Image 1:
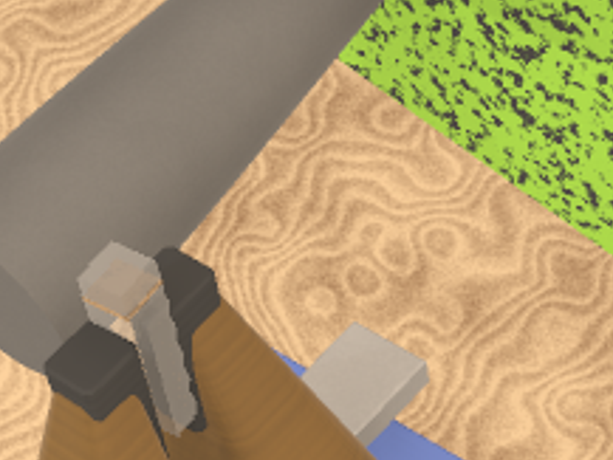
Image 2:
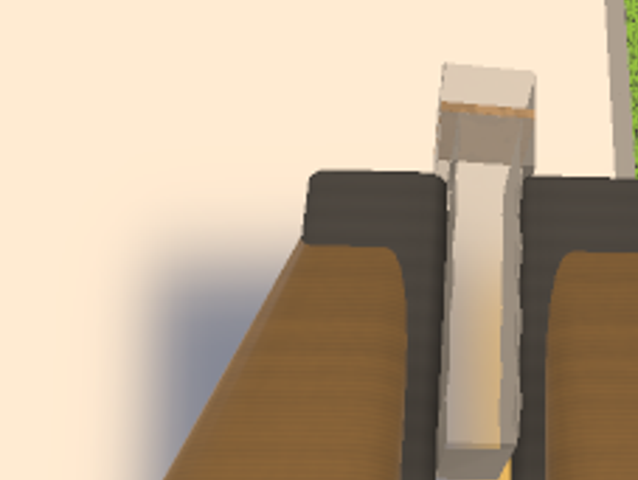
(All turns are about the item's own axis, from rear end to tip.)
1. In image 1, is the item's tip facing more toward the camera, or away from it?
toward

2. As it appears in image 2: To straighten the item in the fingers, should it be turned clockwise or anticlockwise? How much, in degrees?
anticlockwise, 5 degrees

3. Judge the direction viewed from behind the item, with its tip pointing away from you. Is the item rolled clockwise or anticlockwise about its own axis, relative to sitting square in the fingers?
clockwise
